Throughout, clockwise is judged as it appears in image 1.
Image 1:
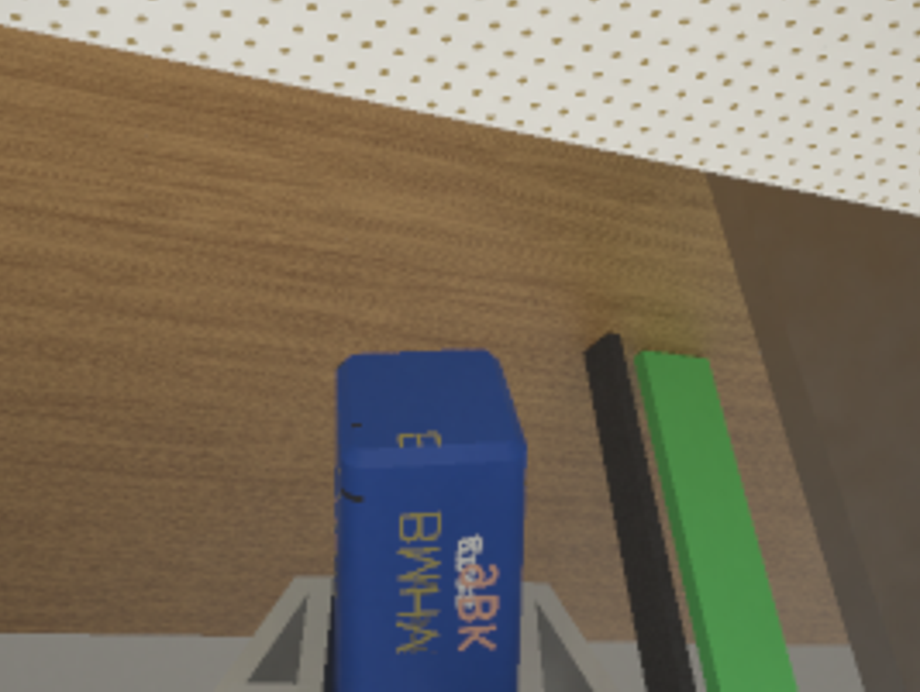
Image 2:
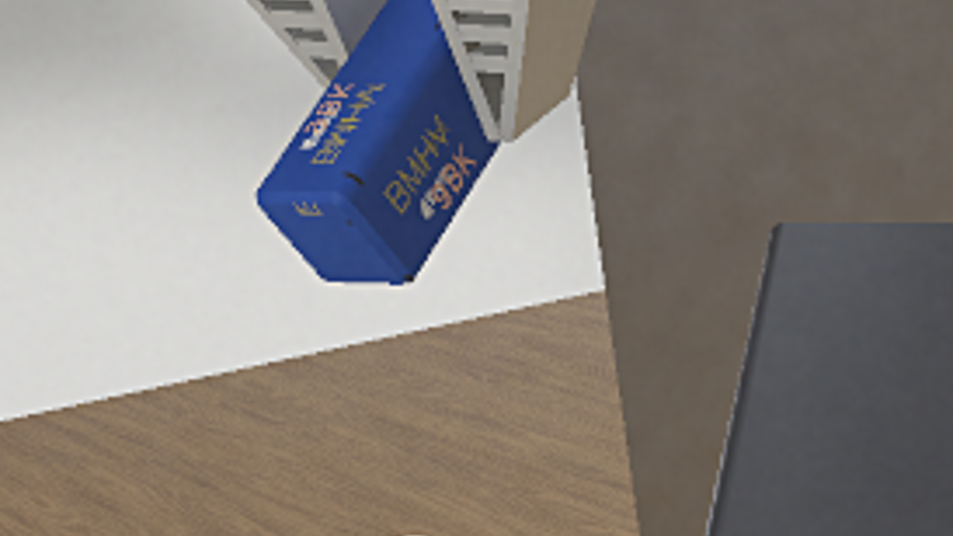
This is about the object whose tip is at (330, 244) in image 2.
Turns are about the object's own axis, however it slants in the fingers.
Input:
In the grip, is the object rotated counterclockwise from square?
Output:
yes
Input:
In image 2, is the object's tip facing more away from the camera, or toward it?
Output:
toward
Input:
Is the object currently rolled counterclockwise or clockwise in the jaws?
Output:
counterclockwise
